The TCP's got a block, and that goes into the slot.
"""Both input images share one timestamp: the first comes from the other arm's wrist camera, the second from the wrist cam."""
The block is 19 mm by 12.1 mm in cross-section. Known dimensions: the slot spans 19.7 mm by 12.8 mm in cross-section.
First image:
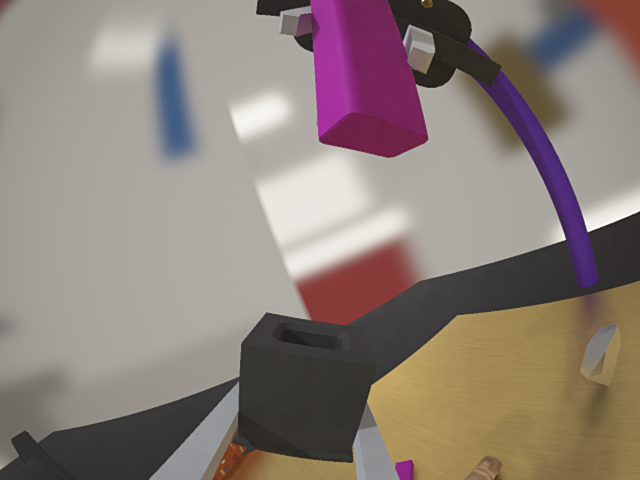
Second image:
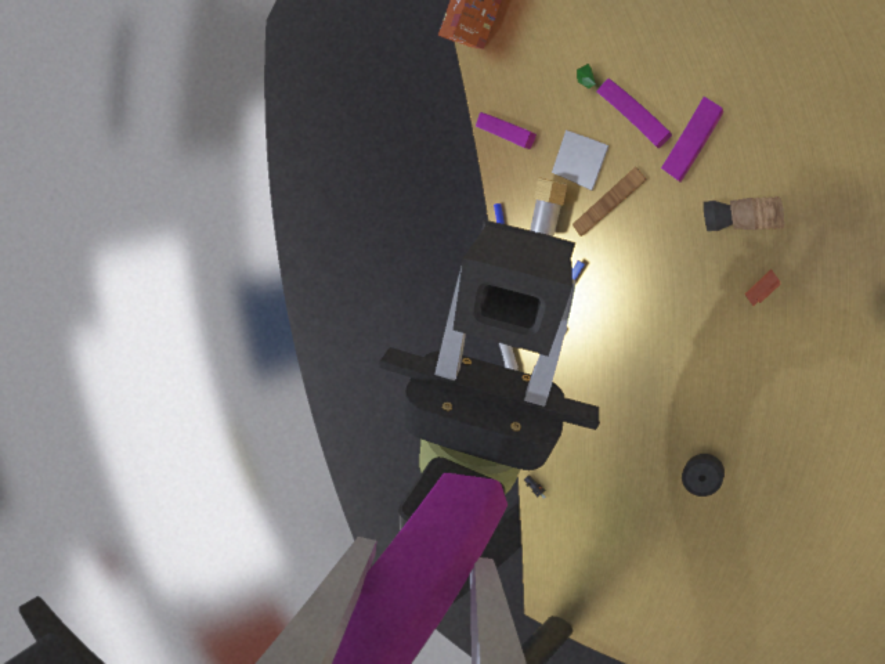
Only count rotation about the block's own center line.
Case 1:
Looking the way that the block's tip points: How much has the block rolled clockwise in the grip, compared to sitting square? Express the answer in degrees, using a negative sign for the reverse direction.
-28
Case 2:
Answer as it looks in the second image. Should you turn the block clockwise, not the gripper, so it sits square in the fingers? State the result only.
yes
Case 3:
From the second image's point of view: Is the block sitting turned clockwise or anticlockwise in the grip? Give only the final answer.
anticlockwise
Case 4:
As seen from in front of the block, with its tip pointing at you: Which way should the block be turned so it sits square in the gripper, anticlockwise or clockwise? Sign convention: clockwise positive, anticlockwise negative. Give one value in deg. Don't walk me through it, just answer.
-28
